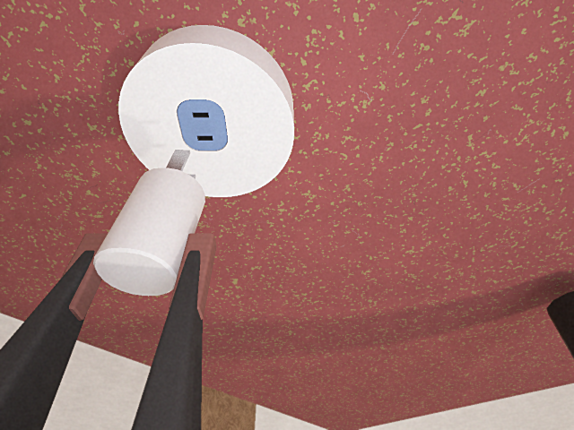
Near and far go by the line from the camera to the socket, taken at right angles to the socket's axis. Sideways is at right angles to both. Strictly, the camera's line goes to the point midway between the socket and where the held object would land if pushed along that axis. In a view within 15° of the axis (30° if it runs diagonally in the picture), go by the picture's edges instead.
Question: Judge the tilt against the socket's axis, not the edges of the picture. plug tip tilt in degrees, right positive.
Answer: 3.3
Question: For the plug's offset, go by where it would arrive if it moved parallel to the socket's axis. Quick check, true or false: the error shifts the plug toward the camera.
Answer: False
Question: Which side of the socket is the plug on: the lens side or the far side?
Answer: the far side
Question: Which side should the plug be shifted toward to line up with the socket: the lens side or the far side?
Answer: the lens side
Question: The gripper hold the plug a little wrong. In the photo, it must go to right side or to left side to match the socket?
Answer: Right side
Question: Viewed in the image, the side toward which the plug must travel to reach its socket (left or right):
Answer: Right
